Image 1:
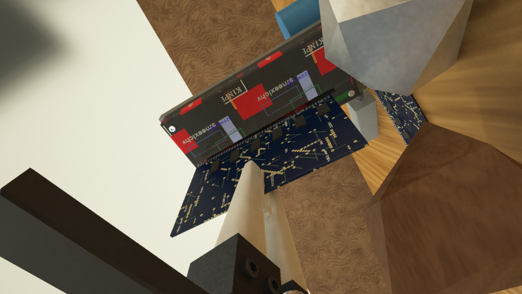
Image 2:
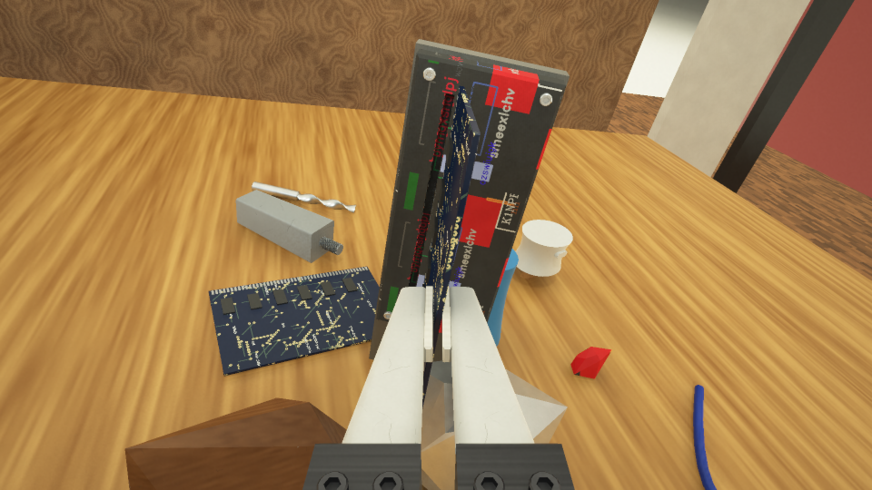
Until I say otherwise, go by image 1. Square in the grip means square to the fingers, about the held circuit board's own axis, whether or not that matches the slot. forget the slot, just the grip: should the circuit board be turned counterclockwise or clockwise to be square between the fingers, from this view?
counterclockwise

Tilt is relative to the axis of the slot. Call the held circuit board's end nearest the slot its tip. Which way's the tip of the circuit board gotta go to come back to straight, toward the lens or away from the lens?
Toward

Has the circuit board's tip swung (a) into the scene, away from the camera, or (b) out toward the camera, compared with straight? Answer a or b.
a

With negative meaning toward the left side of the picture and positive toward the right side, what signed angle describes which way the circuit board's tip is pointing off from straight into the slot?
+7.1°

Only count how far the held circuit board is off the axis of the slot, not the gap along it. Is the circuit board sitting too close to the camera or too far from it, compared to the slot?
Too close

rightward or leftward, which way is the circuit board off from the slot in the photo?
leftward
